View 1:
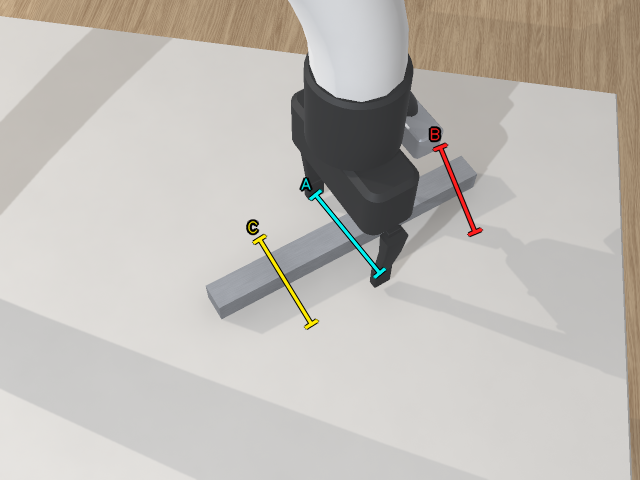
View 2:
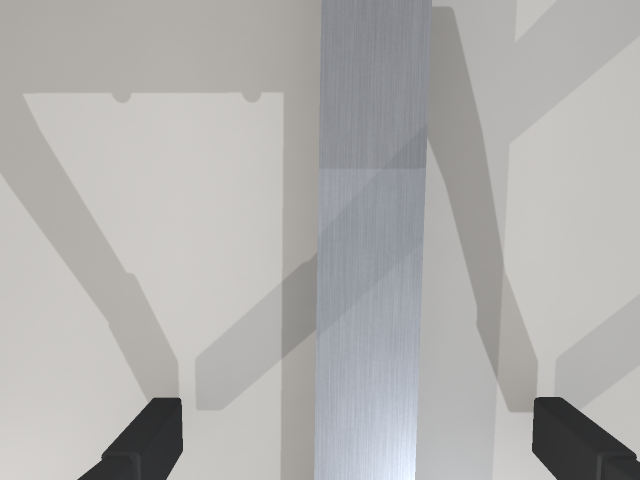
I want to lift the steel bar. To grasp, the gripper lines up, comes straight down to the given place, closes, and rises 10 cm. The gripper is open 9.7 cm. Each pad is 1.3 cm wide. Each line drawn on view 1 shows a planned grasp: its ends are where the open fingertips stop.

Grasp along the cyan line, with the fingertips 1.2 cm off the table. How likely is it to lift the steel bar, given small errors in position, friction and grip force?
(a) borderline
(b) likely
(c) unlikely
b
